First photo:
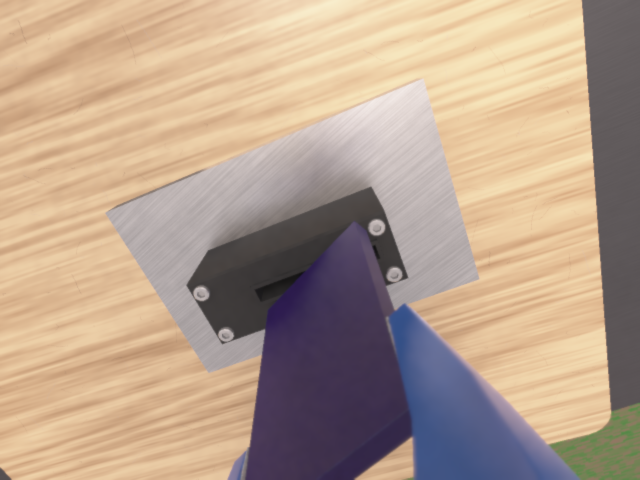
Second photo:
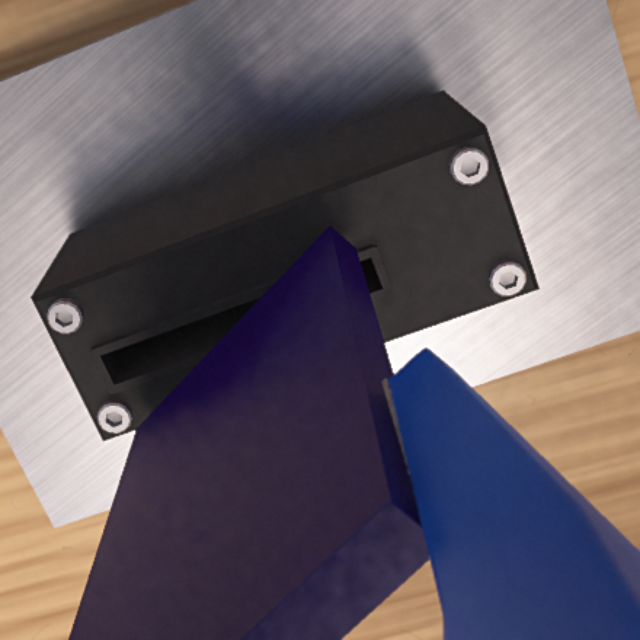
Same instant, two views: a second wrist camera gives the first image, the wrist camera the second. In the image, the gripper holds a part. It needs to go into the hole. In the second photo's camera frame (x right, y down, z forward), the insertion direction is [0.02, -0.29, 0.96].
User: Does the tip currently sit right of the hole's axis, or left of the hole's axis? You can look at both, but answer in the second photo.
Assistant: right
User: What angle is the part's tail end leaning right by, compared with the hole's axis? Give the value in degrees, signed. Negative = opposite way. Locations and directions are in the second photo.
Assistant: -2
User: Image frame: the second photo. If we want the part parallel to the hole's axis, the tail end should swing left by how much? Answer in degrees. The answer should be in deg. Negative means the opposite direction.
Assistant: -2
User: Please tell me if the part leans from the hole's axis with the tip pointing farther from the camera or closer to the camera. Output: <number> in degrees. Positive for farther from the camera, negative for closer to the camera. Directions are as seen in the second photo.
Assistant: 3
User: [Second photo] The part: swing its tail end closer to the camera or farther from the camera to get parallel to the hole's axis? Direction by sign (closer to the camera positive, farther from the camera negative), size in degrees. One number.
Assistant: -3
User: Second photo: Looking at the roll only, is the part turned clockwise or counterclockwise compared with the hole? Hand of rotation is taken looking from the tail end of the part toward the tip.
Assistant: counterclockwise
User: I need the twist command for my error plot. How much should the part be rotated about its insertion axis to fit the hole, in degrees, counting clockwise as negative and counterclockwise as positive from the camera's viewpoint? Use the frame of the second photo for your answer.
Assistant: -27°
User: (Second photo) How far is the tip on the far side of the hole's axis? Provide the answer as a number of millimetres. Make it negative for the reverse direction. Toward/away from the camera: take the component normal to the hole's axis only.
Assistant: 3
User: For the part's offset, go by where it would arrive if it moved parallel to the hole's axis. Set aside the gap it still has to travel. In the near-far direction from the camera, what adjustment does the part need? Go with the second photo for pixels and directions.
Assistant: Move it nearer the camera.
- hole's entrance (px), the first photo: (316, 274)
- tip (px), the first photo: (314, 271)
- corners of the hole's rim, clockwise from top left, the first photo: (254, 289), (375, 244), (380, 258), (260, 302)
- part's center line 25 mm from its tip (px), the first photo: (316, 306)
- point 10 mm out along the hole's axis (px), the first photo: (316, 285)
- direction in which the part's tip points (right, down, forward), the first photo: [-0.04, -0.43, 0.90]
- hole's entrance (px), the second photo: (239, 322)
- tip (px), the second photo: (242, 340)
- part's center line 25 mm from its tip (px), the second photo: (236, 398)
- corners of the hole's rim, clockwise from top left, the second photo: (99, 355), (371, 257), (383, 288), (114, 385)
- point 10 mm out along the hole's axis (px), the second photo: (238, 345)
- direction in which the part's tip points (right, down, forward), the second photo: [0.05, -0.23, 0.97]
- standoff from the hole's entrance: 3 mm
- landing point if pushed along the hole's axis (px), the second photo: (242, 334)
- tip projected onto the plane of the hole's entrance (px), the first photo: (314, 269)
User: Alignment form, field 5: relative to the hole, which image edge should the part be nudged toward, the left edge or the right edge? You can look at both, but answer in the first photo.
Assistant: Right edge
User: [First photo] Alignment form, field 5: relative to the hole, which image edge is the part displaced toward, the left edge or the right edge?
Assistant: Left edge
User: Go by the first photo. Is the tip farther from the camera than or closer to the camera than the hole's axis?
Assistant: closer
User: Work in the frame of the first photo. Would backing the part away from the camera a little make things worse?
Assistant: No
